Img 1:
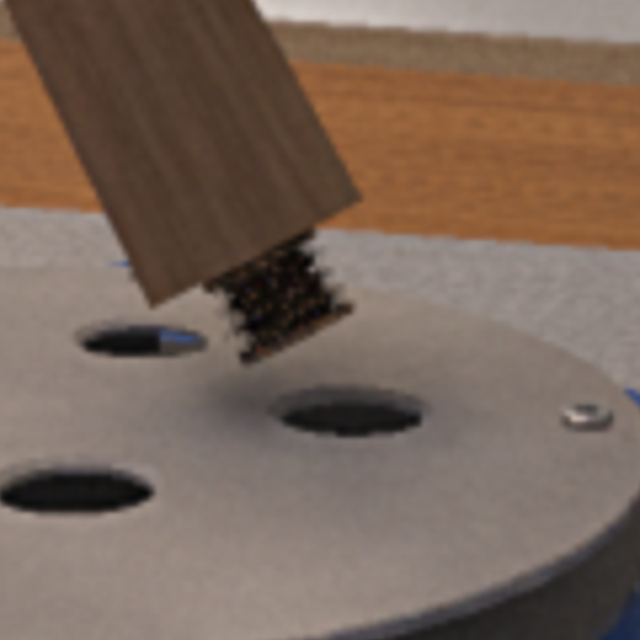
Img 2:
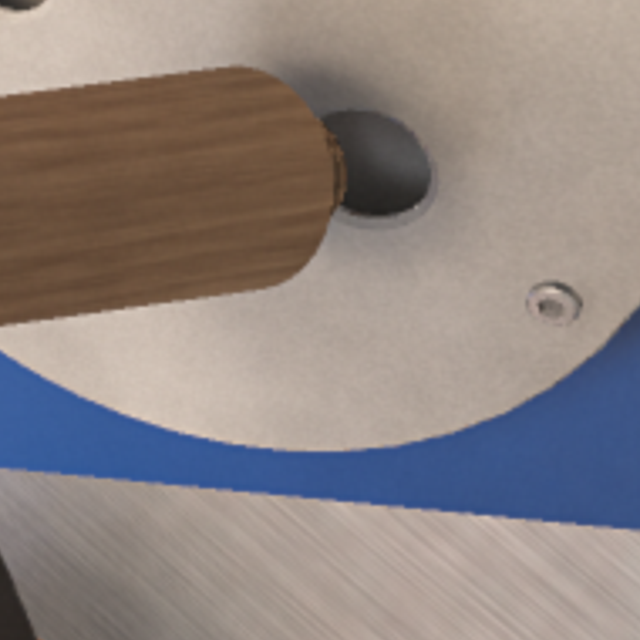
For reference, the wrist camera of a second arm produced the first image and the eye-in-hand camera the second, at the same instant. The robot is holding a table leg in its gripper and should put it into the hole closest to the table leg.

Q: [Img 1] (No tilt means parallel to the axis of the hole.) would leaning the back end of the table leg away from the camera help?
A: no
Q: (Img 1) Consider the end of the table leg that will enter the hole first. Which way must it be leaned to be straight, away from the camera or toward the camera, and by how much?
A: Away from the camera, 12.8°
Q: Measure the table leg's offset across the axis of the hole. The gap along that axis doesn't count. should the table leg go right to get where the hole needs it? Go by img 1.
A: yes
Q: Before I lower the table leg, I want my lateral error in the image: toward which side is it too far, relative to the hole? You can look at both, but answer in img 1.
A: The left.
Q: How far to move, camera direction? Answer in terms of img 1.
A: 2 mm toward the camera.
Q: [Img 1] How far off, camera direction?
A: 2 mm too far from the camera.
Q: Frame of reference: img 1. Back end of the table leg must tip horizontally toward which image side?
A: Right
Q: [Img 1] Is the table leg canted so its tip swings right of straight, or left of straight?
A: Right
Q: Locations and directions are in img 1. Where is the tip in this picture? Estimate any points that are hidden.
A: (299, 338)
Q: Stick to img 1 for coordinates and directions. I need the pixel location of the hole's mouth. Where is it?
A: (350, 410)
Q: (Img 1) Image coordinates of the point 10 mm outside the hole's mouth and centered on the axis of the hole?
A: (351, 329)
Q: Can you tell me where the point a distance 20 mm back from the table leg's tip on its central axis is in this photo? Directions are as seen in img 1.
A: (221, 185)
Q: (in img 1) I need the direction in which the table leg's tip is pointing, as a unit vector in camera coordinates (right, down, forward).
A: [0.45, 0.88, 0.17]
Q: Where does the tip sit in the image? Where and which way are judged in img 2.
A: (297, 170)
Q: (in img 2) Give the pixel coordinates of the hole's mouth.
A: (359, 169)
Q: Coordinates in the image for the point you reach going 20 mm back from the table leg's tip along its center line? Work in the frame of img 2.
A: (186, 185)
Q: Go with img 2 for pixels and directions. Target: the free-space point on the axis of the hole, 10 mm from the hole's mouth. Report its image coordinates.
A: (332, 210)
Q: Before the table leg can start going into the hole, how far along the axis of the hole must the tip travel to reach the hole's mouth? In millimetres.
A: 8 mm
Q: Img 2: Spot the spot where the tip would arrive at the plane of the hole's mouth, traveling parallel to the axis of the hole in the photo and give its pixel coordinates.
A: (321, 137)
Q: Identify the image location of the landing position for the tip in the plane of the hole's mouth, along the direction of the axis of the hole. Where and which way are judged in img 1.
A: (299, 405)
